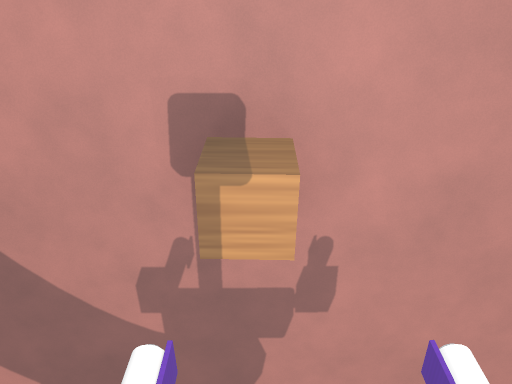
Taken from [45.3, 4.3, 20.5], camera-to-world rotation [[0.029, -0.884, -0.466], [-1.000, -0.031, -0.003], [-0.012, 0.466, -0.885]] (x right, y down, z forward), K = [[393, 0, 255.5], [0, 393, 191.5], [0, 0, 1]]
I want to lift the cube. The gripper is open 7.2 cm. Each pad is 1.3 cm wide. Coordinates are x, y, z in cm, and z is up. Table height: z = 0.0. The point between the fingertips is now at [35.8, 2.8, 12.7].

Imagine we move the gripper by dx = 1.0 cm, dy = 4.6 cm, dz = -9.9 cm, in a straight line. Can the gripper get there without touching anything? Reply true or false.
false

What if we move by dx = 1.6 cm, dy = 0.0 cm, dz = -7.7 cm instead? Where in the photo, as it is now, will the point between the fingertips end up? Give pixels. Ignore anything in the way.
[287, 186]

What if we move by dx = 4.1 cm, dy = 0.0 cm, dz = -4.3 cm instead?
[298, 164]
